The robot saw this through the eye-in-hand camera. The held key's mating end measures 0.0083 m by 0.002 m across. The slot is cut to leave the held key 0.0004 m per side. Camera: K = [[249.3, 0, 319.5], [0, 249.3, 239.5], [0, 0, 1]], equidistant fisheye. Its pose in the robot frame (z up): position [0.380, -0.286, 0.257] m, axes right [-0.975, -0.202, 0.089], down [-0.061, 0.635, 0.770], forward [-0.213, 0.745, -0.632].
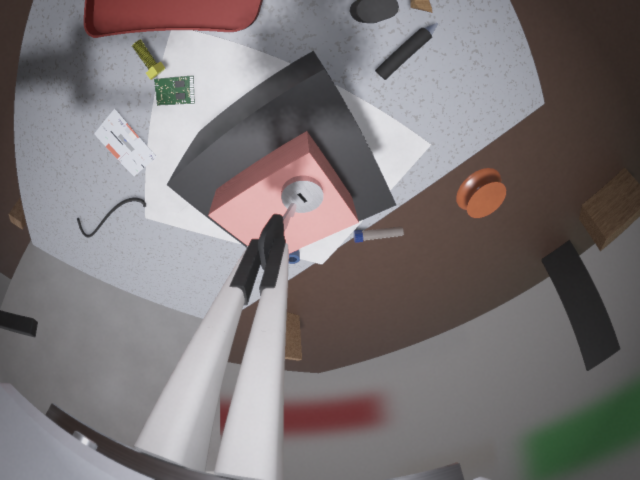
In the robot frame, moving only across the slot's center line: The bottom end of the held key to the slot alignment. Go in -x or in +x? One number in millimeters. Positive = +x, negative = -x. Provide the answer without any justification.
-5.0

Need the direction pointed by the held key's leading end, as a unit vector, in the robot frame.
[-0.36, 0.10, -0.93]

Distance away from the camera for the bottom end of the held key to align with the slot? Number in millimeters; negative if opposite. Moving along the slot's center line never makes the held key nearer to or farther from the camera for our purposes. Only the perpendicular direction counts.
0.2

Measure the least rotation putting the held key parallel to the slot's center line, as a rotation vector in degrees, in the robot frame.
[-6, -21, 0]

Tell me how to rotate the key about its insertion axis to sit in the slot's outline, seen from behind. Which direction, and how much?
Counterclockwise, 31 degrees

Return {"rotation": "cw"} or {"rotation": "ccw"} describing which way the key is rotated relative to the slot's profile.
{"rotation": "cw"}

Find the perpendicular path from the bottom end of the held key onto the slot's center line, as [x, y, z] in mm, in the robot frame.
[-5.0, -0.7, 0.0]

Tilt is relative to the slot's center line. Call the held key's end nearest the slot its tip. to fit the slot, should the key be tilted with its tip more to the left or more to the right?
left

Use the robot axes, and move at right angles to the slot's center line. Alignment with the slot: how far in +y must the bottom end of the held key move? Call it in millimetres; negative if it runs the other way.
-0.7

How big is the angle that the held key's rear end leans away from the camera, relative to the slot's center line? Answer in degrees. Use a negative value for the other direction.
-10

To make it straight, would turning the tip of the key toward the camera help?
Yes
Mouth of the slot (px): [302, 197]
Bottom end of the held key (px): [294, 206]
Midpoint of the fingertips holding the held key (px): [269, 246]

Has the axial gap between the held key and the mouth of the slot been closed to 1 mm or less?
No
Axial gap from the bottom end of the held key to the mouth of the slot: 7.8 mm
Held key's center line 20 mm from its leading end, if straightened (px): [295, 229]
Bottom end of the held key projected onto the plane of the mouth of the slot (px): [294, 197]
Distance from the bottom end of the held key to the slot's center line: 5.0 mm
